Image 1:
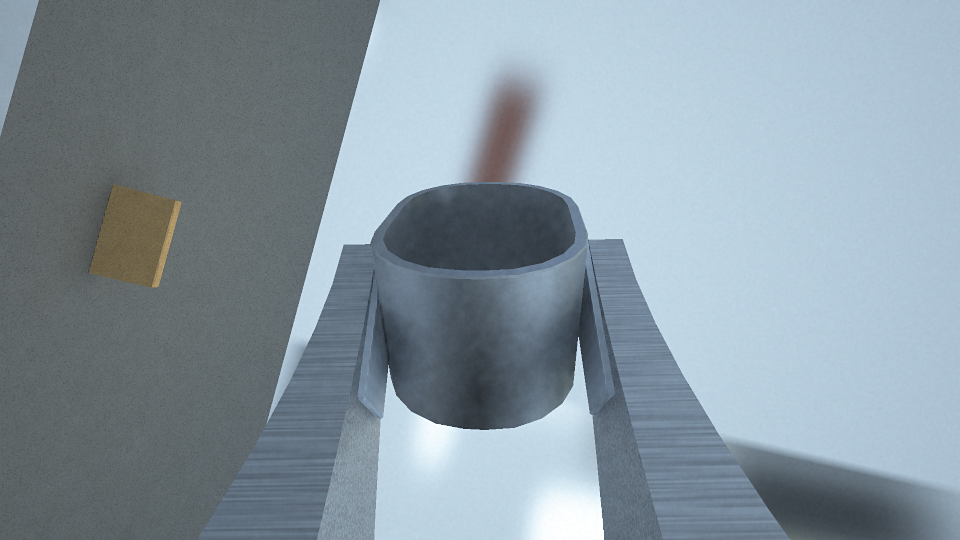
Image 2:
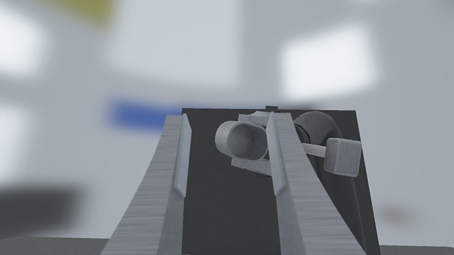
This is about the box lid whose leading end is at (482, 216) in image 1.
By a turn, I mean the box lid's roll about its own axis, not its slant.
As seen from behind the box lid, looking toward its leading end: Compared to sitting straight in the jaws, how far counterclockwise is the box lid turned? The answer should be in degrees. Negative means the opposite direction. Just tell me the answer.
+5
